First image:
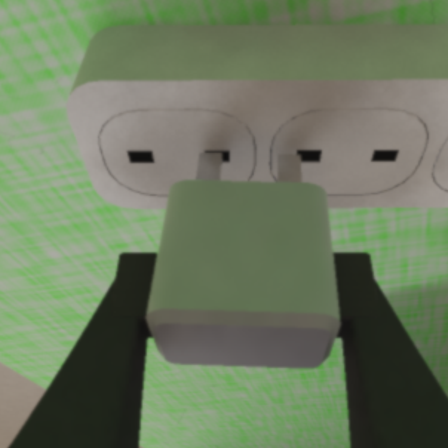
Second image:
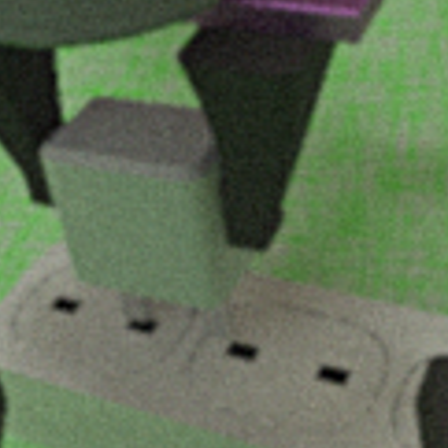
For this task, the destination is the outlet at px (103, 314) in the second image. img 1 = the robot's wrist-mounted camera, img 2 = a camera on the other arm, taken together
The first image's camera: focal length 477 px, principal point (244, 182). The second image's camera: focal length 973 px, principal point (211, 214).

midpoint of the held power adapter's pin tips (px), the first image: (249, 157)
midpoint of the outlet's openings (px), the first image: (179, 156)
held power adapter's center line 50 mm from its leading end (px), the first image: (243, 324)
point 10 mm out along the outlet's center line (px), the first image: (176, 182)
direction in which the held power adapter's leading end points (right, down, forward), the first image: [0.03, -0.75, 0.66]
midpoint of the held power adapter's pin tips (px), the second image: (179, 324)
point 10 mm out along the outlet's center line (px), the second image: (97, 284)
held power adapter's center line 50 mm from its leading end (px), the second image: (144, 150)
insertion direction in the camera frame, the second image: [0.09, 0.79, 0.61]
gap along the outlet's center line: 2 mm
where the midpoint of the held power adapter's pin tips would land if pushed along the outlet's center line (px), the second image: (179, 330)
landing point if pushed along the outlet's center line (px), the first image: (249, 152)
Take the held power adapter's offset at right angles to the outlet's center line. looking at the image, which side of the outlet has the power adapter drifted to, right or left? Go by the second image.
right
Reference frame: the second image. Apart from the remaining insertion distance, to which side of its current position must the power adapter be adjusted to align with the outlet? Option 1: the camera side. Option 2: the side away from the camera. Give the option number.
2
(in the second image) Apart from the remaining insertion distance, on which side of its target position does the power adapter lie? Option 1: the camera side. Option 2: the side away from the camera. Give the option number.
1
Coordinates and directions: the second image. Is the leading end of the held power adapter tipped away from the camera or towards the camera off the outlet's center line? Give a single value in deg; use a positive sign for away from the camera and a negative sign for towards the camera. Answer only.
-1.1
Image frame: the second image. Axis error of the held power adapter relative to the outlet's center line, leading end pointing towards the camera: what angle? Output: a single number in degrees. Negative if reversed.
1.1
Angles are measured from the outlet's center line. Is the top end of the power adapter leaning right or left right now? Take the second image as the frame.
Left
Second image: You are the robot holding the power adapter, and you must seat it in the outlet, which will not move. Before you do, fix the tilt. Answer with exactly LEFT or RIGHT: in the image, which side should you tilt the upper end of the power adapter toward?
RIGHT
